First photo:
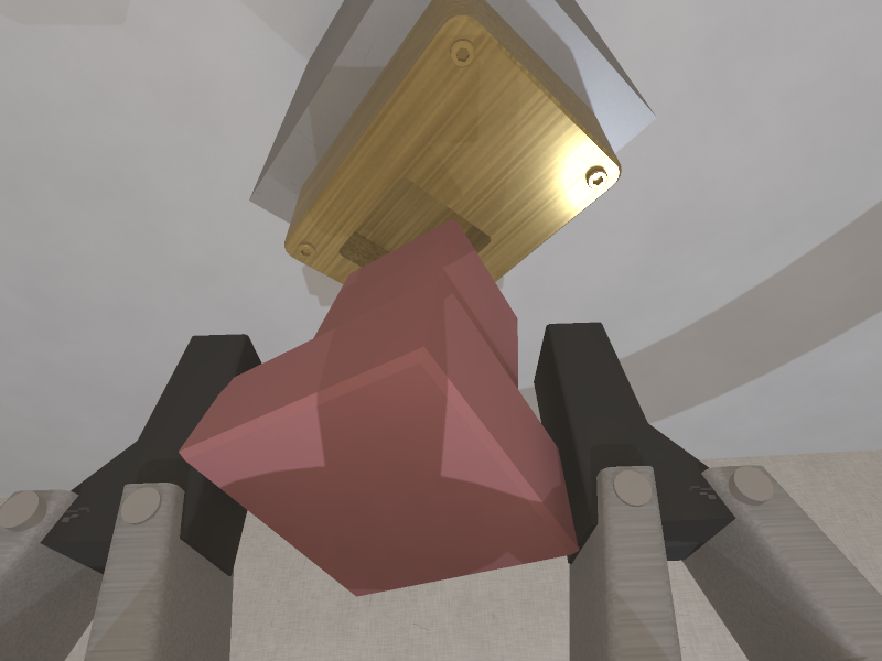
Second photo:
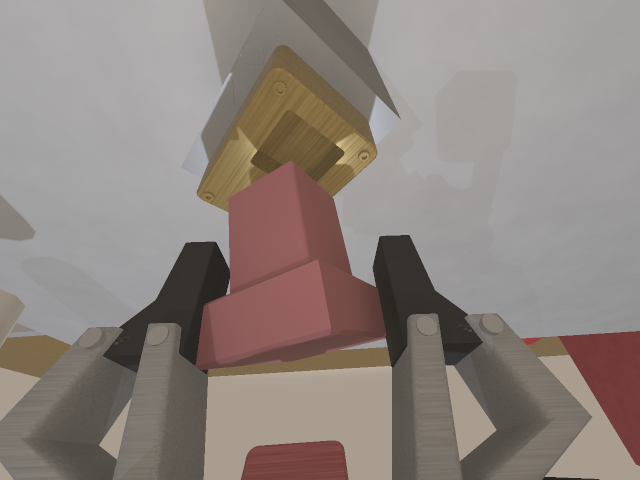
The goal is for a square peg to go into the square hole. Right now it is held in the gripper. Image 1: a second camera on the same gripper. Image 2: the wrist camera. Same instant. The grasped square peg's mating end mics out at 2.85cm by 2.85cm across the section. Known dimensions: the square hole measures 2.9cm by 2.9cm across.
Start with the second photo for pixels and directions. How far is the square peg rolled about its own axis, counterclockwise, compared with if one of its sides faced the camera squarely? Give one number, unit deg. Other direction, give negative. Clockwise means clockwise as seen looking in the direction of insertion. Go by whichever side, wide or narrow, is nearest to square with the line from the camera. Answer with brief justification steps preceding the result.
Across its leading end, its midline runs from (255, 215) to (316, 182)
Square to the camera, that would run from (244, 204) to (321, 195)
So it's rolled about 34° counterclockwise
Final answer: 34
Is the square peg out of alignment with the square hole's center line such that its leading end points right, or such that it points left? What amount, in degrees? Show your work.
Leading end at (283, 199)
50 mm back along its center line: (303, 341)
If it were straight, that would be at (273, 334)
The difference has a component of 31.7 px right
At about 3.75 px/mm, that's 31.7 / 3.75 = 8.5 mm
Its rear end leans asin(8.5 / 50) = 10° that way, so its leading end points left
Final answer: 10° left
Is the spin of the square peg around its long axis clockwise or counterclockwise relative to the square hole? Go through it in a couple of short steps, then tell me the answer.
Across its leading end, its midline runs from (255, 215) to (316, 182)
Matched to the square hole, that would run from (264, 219) to (307, 177)
So it's rolled about 18° clockwise
Final answer: clockwise
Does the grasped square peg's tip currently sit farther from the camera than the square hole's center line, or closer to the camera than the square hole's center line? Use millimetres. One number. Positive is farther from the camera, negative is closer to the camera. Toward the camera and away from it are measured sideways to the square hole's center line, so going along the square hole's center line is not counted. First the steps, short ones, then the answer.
The second photo: leading end at (283, 199), square hole at (297, 157)
The first photo: leading end at (433, 299), square hole at (414, 246)
Let g be the gap along the axis, d the offset away from the second photo's camera, and s the offset to the right in the second photo
s ≈ -4.2 mm
In the second photo it looks 15.3 mm out along the axis: 0.55 g + 0.84 d + 0.03 s = 15.3
In the first photo it looks 11.7 mm out along the axis: 0.62 g - 0.78 d - 0.06 s = 11.7
Solving: g = 22.8 mm, d = 3.4 mm
Final answer: 3.4
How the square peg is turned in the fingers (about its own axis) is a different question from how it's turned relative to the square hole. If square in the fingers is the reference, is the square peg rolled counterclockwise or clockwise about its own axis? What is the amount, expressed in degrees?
31° counterclockwise
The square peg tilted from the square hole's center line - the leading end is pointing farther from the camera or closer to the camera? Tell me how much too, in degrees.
11° closer
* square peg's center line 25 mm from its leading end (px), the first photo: (414, 373)
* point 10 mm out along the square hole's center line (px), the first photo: (413, 271)
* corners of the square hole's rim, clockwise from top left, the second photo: (288, 107), (346, 152), (304, 195), (249, 162)
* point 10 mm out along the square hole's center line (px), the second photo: (296, 172)
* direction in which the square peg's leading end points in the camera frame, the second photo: [-0.18, -0.87, 0.45]
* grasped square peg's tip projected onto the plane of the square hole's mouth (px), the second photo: (286, 163)
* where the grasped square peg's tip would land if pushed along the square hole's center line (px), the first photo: (432, 236)
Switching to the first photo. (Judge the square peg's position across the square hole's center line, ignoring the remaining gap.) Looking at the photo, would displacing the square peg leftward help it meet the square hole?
Yes
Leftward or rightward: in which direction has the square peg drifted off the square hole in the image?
Rightward
